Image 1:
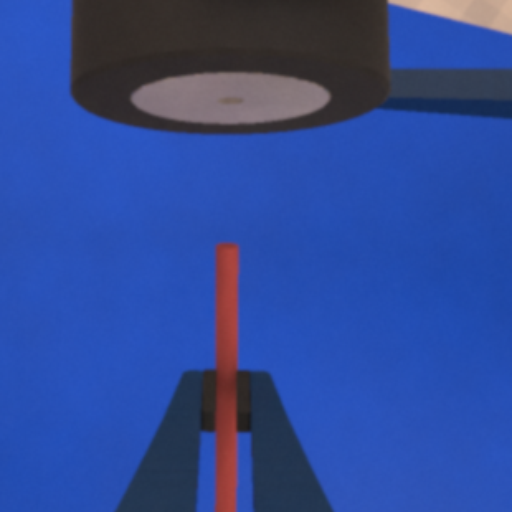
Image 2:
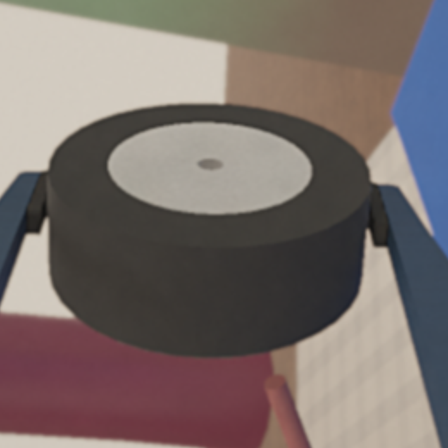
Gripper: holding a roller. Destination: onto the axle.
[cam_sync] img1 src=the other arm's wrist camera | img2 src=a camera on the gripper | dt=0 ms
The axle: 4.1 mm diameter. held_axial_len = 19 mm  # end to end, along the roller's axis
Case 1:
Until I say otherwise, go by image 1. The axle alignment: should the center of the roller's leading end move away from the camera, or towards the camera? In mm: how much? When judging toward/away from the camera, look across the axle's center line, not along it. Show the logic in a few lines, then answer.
Image 1: leading end at [230, 100], axle at [227, 245]
Image 2: leading end at [206, 265], axle at [274, 381]
Let g be the gap along the axis, d the offset away from image 1's camera, and s the offset to the right in image 1
s ≈ 0.5 mm
In image 1 it looks 24.7 mm out along the axis: 0.97 g + 0.26 d = 24.7
In image 2 it looks -3.7 mm across the axis (right is positive): 0.97 d - 0.26 s = -3.7
Solving: g = 26.5 mm, d = -3.7 mm
Answer: 3.7 mm away

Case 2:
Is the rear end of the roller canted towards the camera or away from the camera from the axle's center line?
away

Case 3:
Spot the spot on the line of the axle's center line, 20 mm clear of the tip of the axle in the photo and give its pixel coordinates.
[227, 135]

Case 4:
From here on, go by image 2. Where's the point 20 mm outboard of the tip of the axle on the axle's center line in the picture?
[238, 289]

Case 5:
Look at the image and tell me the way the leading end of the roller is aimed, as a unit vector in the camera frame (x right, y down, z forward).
[-0.05, 0.96, 0.29]

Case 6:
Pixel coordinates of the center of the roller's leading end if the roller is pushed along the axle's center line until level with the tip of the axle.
[255, 388]

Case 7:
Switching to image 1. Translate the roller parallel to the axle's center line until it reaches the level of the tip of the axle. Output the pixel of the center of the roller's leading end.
[229, 251]

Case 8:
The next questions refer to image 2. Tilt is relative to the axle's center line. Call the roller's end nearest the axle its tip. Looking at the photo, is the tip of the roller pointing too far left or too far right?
It's pointing too far left.

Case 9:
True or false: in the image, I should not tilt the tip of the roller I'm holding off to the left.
True

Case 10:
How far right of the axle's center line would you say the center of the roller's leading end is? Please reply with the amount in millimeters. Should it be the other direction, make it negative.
-3.7

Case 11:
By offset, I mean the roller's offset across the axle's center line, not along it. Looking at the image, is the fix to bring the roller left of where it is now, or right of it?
The fix is to bring it right.
